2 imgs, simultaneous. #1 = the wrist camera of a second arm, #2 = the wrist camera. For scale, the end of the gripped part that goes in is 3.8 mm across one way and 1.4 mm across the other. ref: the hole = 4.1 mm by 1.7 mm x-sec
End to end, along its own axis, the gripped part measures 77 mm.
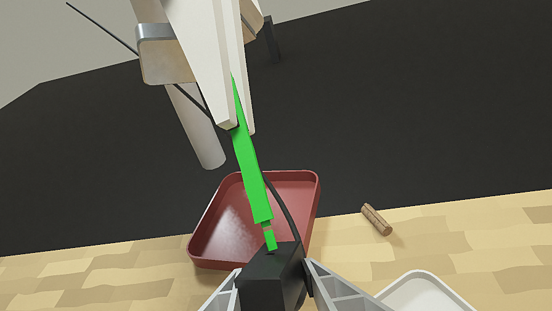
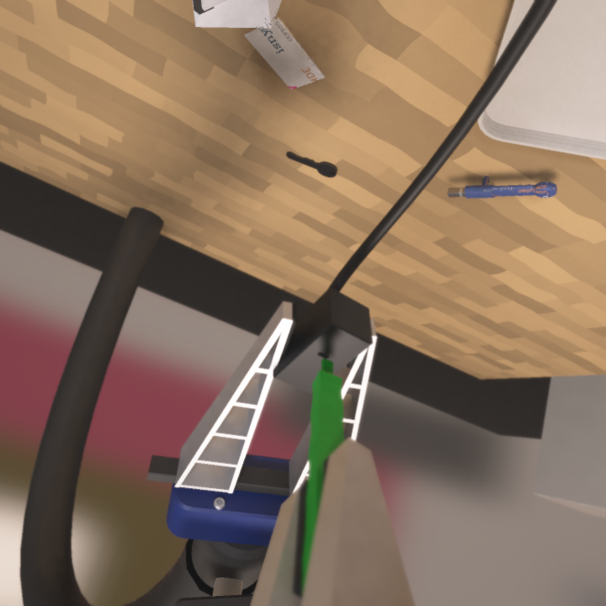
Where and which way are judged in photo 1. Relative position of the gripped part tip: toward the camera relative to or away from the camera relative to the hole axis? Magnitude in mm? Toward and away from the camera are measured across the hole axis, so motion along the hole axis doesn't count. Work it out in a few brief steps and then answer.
Photo 1: leading end at (273, 249), hole at (269, 254)
Photo 2: leading end at (327, 361), hole at (323, 355)
Let g be the gap along the axis, d the offset away from photo 1's camera, and s the offset to the right in photo 1
s ≈ 1.5 mm
In photo 1 it looks 1.3 mm out along the axis: 0.93 g + 0.36 d = 1.3
In photo 2 it looks 1.9 mm out along the axis: 0.76 g - 0.61 d + 0.2 s = 1.9
Solving: g = 1.6 mm, d = -0.6 mm
So: Toward, 0.6 mm
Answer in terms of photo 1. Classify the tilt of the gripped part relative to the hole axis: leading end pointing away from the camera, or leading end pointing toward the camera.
Toward
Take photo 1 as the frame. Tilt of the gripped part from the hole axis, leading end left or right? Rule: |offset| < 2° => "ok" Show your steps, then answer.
Leading end at (273, 249)
30 mm back along its center line: (251, 174)
If it were straight, that would be at (260, 171)
The difference has a component of 9.8 px left
At about 2.61 px/mm, that's 9.8 / 2.61 = 3.8 mm
Its tail end leans asin(3.8 / 30) = 7° that way, so its leading end points right
So: Right
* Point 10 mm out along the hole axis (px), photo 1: (265, 228)
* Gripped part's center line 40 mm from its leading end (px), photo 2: (326, 448)
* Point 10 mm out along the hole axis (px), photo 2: (323, 381)
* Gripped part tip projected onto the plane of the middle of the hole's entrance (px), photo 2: (327, 357)
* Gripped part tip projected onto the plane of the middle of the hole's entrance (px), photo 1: (273, 253)
